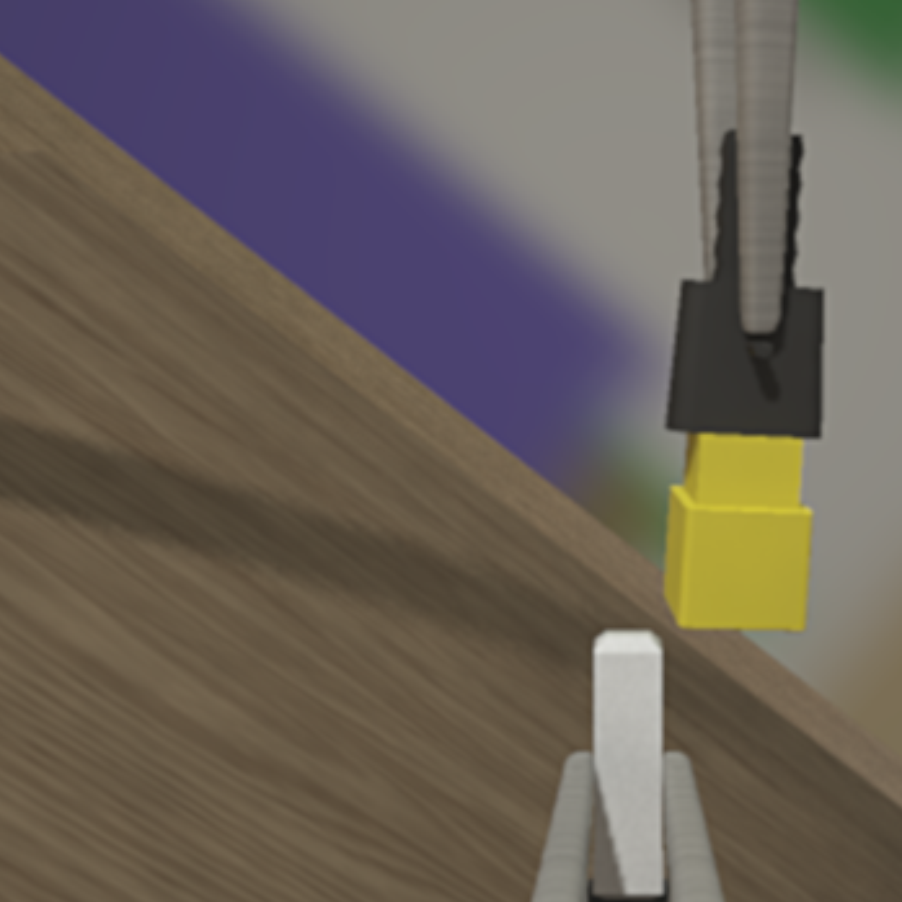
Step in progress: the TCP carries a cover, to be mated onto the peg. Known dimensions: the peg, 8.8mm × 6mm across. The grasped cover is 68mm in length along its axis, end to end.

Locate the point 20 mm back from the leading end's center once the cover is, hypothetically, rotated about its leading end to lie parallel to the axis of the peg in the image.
(730, 468)
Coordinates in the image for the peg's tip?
(628, 634)
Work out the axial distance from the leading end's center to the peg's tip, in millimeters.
1.5
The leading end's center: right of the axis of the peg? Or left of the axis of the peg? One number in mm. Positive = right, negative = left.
+14.3
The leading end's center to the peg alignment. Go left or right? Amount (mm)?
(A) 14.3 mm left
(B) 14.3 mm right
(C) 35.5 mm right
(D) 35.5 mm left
A
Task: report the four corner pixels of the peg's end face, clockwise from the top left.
(606, 631), (649, 631), (650, 637), (606, 637)
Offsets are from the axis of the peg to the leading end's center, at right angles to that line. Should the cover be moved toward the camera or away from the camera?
toward the camera
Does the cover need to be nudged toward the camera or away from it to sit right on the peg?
Toward it
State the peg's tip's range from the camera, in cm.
14.0 cm
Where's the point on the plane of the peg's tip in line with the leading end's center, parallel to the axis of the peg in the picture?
(732, 622)
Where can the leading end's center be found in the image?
(732, 612)
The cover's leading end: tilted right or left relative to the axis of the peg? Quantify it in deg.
4° left
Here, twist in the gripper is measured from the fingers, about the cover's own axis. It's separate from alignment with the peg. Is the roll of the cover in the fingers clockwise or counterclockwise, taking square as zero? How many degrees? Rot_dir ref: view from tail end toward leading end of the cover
14° clockwise
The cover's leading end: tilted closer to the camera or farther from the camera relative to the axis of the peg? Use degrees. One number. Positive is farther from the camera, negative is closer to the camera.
+4
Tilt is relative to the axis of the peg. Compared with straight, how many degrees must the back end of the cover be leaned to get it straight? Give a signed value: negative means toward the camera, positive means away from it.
+4°
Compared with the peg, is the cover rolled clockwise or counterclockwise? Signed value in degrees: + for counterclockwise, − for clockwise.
+7
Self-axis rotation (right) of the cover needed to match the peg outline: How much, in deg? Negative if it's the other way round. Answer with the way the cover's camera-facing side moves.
-7
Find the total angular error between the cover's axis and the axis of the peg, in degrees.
6
